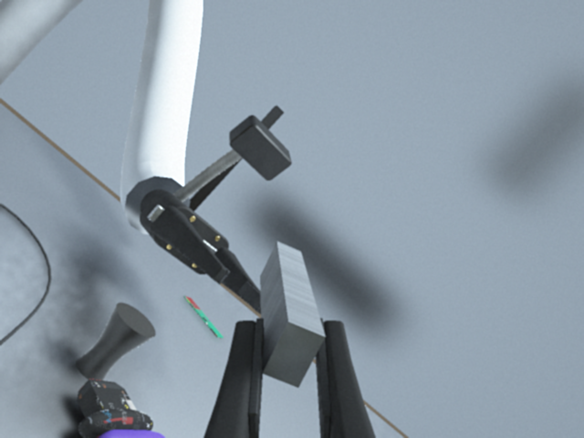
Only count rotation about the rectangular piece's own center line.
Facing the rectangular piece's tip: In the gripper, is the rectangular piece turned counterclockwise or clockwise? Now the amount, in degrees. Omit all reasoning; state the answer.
Counterclockwise, 25 deg
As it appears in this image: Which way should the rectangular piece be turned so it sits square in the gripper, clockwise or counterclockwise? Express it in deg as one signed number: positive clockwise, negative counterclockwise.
-25
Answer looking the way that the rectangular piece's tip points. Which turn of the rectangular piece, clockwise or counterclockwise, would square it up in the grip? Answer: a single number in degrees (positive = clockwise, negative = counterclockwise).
-25
